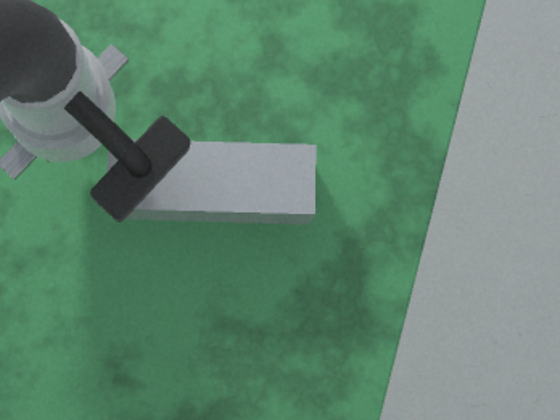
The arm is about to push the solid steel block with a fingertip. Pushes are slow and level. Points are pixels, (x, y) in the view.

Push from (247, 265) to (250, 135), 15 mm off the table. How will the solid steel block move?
It slides, and turns counterclockwise by about 50° (seen from above).
